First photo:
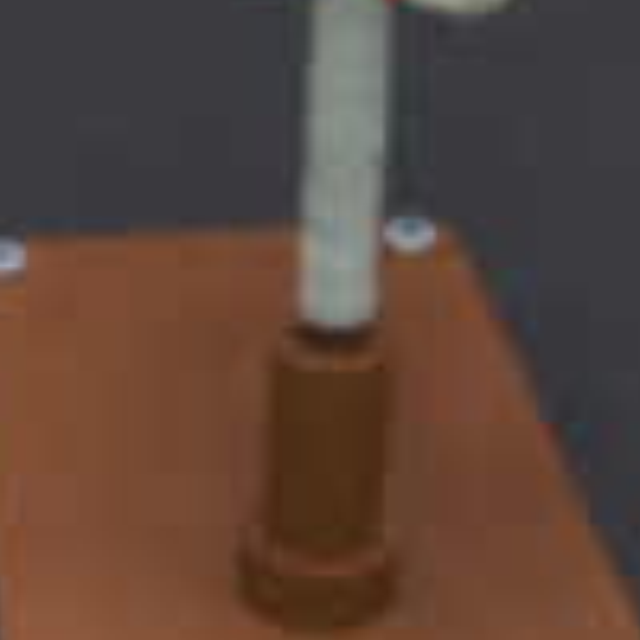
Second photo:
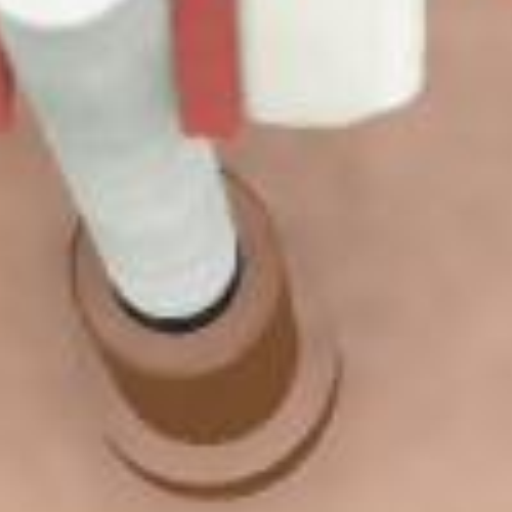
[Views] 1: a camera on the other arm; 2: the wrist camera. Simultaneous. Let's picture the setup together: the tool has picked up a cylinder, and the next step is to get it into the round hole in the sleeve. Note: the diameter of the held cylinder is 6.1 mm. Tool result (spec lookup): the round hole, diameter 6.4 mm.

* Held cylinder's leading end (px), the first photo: (335, 316)
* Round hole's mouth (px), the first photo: (333, 335)
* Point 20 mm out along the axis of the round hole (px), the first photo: (345, 120)
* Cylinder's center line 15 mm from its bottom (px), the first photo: (344, 155)
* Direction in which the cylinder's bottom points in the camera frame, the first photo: [-0.10, 0.91, 0.41]
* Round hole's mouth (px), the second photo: (174, 265)
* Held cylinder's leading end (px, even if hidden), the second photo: (172, 255)
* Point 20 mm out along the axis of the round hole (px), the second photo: (132, 150)
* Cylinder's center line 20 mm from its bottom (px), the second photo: (130, 137)
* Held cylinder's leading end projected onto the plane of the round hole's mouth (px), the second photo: (175, 264)
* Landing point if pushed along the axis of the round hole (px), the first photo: (333, 335)
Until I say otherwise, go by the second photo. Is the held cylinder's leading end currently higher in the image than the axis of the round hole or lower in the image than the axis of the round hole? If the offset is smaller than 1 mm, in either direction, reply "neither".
neither
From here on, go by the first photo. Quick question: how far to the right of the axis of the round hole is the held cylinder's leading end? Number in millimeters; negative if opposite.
0
